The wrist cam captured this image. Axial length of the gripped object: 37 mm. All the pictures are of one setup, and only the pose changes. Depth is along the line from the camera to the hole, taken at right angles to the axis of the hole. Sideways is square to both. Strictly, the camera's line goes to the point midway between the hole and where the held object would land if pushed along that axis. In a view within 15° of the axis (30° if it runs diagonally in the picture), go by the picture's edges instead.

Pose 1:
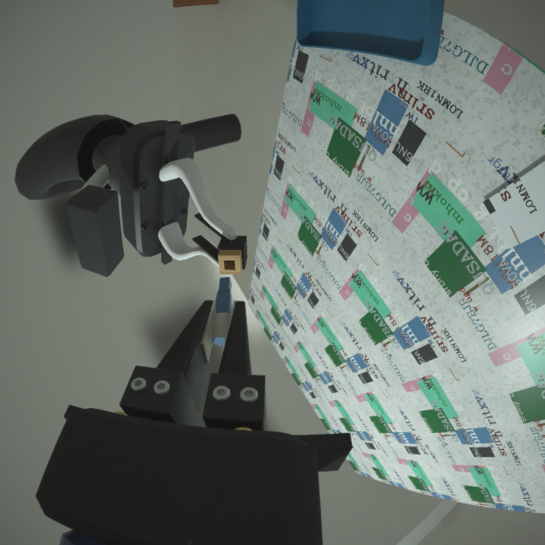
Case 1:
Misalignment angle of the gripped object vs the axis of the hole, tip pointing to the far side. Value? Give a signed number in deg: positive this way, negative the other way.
-13
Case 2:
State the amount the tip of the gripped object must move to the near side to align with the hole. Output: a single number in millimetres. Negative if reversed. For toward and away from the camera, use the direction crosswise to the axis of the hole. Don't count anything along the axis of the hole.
+3.8
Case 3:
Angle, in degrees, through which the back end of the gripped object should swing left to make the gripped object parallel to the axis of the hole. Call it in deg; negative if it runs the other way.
+8

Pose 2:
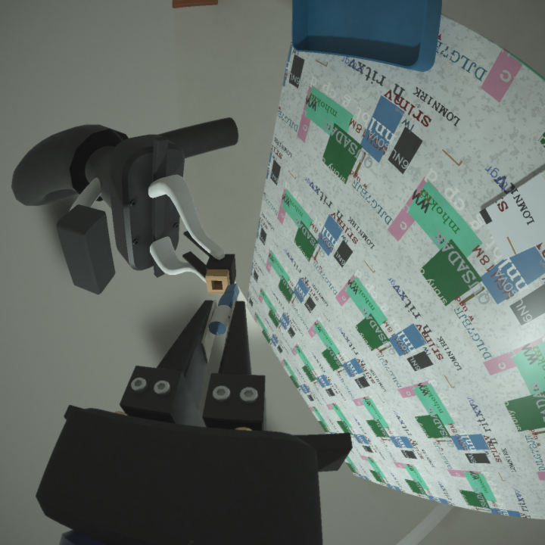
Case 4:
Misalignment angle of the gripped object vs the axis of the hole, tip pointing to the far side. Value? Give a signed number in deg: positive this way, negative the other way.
+5
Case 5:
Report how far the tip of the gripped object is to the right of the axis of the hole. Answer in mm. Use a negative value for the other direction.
+9.4
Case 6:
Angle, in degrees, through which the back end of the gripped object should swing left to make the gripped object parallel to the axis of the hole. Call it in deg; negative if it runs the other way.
-5

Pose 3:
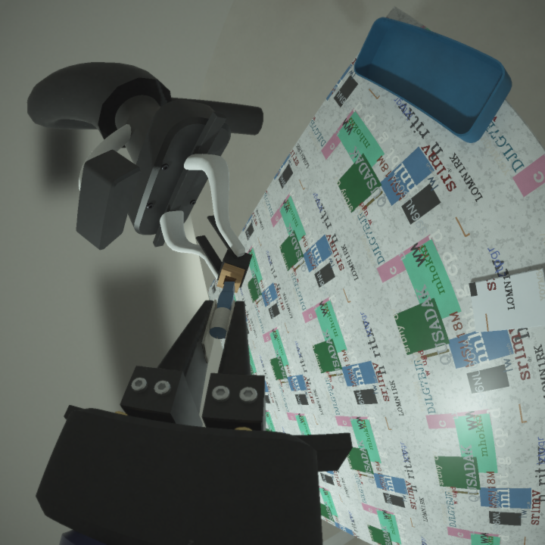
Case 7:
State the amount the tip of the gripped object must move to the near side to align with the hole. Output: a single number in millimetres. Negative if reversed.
+0.8
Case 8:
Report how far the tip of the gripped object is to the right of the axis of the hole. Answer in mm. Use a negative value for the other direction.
+0.9
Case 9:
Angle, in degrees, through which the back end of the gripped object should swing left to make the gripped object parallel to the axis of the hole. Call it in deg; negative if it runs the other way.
+3

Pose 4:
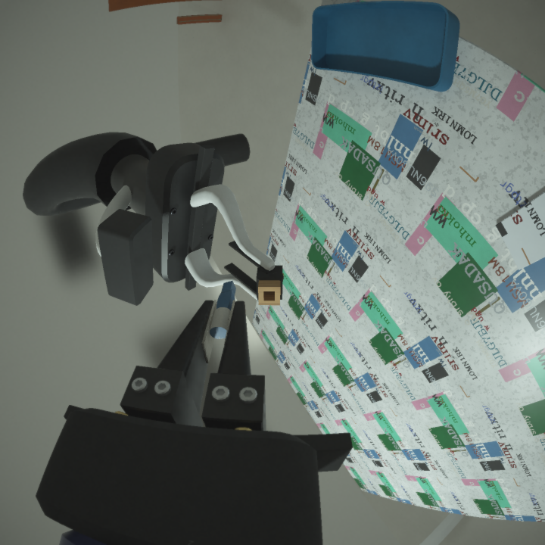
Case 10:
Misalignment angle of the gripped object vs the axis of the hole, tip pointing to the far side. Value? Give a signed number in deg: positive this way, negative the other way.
-4
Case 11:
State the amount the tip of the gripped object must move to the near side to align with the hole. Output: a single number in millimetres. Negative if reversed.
-3.1
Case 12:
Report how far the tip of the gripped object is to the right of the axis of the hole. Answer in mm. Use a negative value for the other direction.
-22.2

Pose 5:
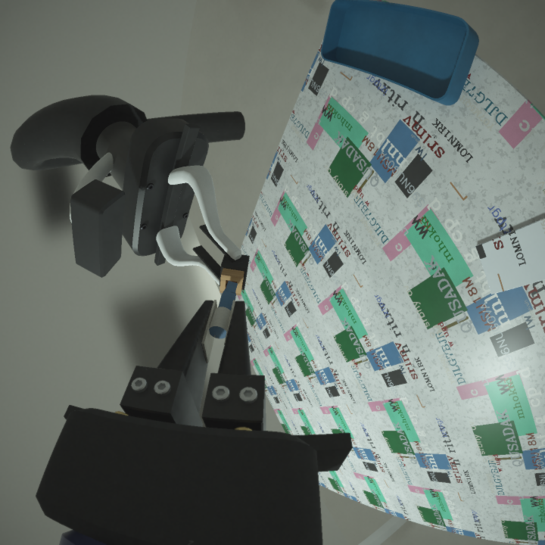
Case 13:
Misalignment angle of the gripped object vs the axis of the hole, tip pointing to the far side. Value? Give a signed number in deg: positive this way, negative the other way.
0
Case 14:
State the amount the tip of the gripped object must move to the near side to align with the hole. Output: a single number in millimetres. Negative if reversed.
-1.4
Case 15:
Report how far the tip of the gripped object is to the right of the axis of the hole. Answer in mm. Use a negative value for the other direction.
+0.6
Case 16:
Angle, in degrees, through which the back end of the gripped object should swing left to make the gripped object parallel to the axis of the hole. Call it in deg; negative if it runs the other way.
-2
